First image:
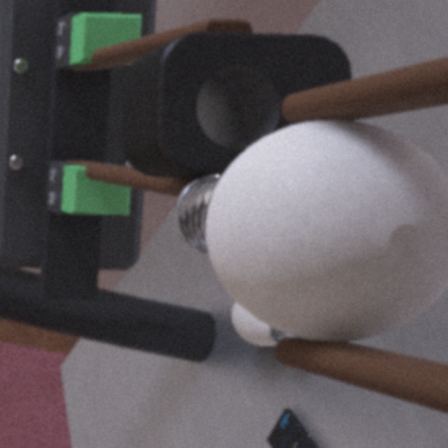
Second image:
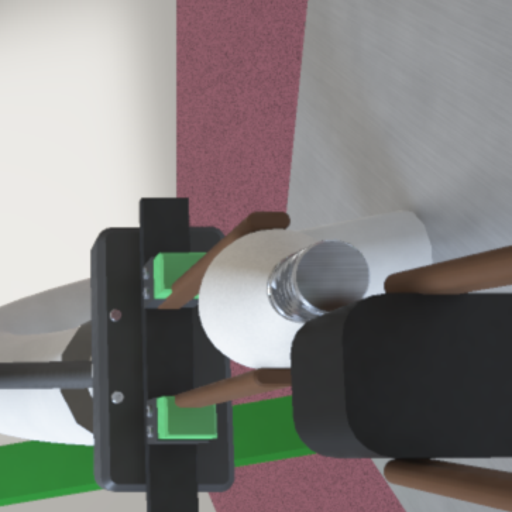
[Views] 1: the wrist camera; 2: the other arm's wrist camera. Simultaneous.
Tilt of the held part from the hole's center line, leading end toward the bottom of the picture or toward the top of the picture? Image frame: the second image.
down
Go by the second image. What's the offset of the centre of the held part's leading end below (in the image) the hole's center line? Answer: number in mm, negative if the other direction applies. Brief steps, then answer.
Leading end at (332, 276), hole at (369, 381)
Gap along the axis ≈ 1.5 mm
Pushed straight in, it lands at (335, 275)
Its miss has a component of 111.5 px toward the top of the picture
Scale that way ≈ 4.71 px/mm
Offset = 111.5 / 4.71 = 23.7 mm
So: -23.7
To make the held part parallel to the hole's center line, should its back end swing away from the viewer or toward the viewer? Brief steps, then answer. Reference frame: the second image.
Leading end at (332, 276)
50 mm back along its center line: (258, 305)
If it were straight, that would be at (246, 318)
The difference has a component of 15.5 px away from the viewer
At about 3.51 px/mm, that's 15.5 / 3.51 = 4.4 mm
Its back end leans asin(4.4 / 50) = 5° that way, so its leading end points toward the viewer
So: toward
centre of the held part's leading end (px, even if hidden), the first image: (210, 214)
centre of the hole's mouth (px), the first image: (238, 107)
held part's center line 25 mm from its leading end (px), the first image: (279, 224)
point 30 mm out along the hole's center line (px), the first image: (317, 87)
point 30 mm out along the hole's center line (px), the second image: (305, 393)
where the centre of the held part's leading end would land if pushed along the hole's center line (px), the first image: (207, 214)
